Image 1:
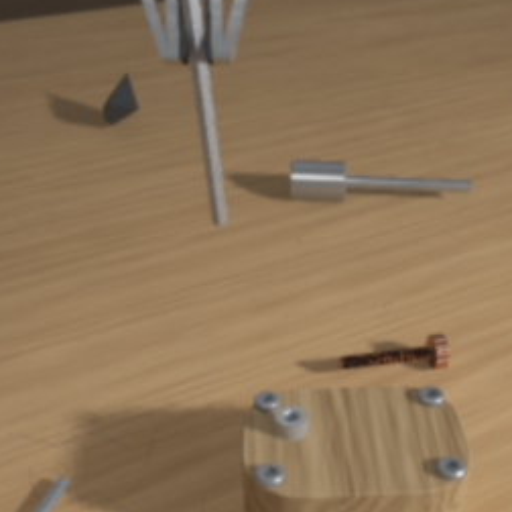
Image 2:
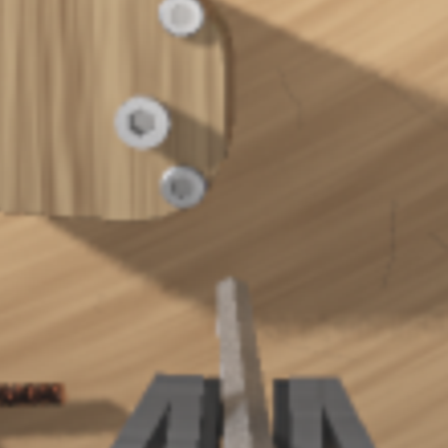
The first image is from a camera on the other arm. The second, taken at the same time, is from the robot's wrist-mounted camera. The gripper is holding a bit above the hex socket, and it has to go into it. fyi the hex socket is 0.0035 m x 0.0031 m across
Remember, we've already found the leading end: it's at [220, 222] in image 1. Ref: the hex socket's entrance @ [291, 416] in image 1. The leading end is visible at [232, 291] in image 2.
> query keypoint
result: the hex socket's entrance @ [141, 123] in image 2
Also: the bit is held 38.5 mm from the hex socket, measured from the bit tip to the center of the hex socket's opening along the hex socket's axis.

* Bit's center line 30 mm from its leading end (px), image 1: [198, 62]
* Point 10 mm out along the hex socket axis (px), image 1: [291, 377]
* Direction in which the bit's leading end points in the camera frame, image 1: [0.04, 0.80, 0.60]
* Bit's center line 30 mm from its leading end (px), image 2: [244, 407]
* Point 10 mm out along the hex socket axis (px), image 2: [130, 134]
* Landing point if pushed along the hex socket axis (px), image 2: [247, 208]
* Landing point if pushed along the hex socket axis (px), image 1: [229, 385]
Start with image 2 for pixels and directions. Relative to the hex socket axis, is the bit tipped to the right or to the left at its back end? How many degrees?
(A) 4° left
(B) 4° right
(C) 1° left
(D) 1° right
B
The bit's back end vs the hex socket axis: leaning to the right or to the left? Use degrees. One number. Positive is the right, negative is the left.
+4
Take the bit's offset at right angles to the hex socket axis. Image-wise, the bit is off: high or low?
Low
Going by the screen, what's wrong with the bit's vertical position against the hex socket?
It's low
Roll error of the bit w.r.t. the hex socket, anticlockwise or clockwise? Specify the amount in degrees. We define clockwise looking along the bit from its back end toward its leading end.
Unclear from this view: somewhere between 6° clockwise and 34° anticlockwise. I'd look again from closer, or from another side.
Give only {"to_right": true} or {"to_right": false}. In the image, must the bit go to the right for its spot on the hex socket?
{"to_right": false}
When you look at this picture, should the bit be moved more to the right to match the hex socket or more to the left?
left
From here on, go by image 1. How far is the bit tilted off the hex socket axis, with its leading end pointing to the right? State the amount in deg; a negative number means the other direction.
+4
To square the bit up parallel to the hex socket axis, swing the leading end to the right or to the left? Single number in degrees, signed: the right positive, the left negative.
-4
